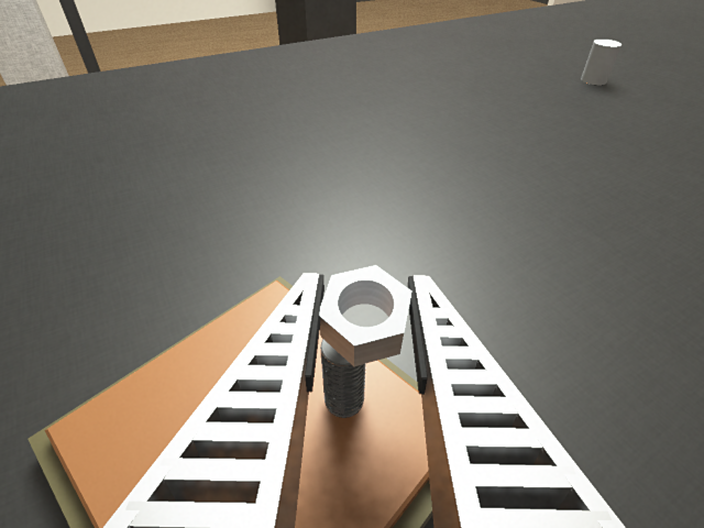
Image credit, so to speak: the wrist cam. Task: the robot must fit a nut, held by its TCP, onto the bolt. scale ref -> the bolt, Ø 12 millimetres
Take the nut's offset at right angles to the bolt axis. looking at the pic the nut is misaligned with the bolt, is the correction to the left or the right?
to the left

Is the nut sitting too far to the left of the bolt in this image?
No

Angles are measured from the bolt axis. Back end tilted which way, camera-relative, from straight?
Toward the camera.

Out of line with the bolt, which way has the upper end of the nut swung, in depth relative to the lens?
Toward the lens

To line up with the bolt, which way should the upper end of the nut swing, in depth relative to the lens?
Away from the lens
